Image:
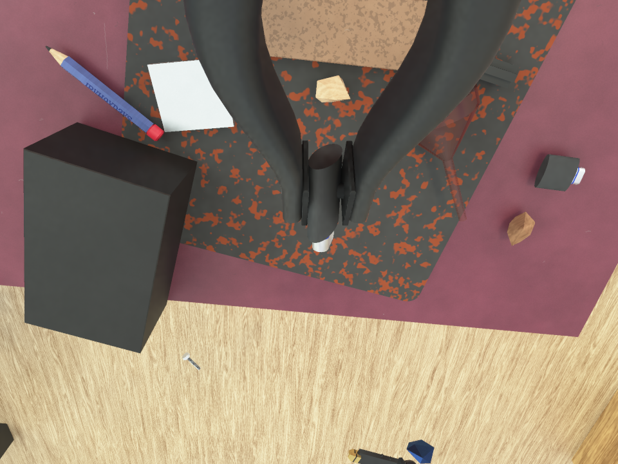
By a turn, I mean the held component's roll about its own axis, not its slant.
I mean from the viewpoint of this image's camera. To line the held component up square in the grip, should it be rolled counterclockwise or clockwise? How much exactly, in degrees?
counterclockwise, 16°
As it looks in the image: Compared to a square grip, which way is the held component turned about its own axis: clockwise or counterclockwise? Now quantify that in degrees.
clockwise, 16°
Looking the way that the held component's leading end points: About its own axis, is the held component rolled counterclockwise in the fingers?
no
